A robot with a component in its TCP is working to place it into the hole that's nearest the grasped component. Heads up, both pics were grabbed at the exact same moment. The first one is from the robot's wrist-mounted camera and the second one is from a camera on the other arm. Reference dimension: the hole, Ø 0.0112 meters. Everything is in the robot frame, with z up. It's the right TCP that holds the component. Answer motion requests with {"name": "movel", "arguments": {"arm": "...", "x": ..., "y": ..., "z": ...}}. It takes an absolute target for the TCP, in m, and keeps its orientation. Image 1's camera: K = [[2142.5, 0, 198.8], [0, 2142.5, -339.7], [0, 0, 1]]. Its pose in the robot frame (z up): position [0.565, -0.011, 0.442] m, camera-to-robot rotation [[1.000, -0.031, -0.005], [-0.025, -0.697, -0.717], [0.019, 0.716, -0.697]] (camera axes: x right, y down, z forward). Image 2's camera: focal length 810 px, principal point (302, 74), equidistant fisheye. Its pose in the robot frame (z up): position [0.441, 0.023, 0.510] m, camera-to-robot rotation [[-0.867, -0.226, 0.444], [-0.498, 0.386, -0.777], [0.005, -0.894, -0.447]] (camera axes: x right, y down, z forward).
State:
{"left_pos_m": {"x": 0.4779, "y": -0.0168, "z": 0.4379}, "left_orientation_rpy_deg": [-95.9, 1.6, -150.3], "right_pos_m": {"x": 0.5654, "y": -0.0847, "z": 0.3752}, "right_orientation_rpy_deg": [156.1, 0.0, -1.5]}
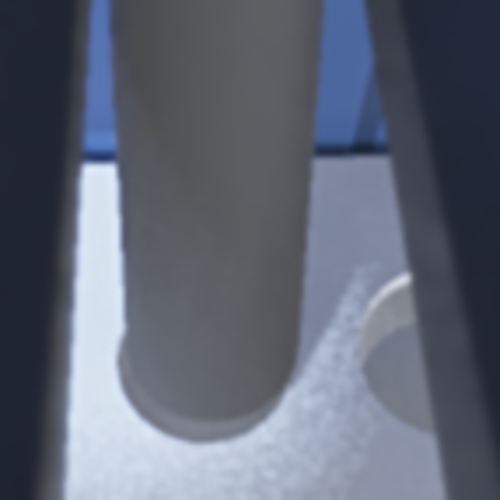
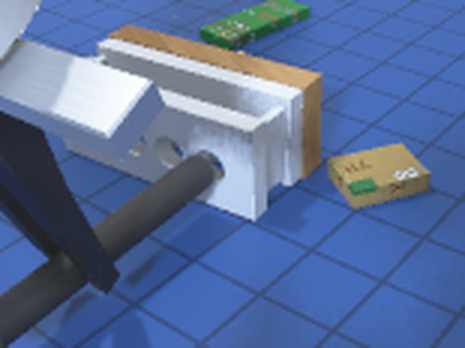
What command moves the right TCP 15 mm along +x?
{"name": "movel", "arguments": {"arm": "right", "x": 0.5804, "y": -0.0847, "z": 0.3752}}
